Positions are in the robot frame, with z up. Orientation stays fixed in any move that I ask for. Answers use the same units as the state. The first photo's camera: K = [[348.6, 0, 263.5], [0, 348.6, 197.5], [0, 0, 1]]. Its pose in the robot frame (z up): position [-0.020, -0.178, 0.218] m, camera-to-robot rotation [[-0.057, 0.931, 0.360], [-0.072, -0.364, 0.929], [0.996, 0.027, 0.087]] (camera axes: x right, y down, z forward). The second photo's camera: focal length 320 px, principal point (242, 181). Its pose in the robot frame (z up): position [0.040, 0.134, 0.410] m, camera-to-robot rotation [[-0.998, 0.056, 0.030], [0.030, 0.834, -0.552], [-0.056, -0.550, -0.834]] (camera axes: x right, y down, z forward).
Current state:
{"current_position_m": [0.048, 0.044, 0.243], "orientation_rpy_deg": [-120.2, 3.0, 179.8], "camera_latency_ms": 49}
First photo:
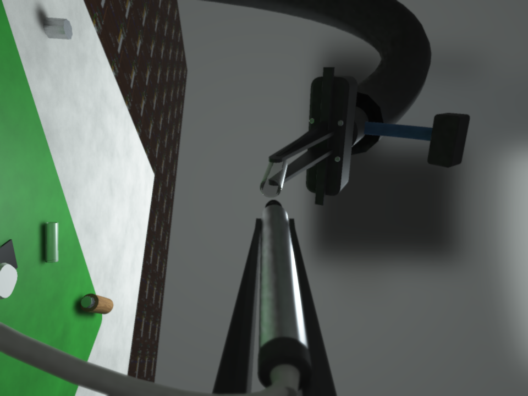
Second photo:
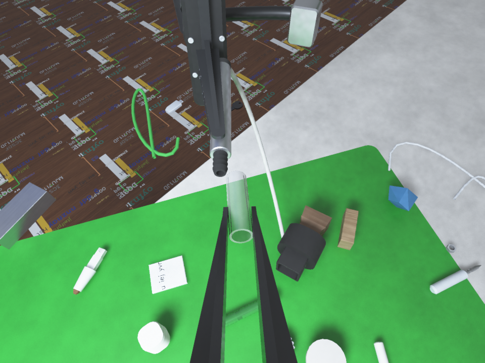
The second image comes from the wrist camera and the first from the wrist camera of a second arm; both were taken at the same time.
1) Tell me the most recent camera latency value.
49 ms
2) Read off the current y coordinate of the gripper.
0.044
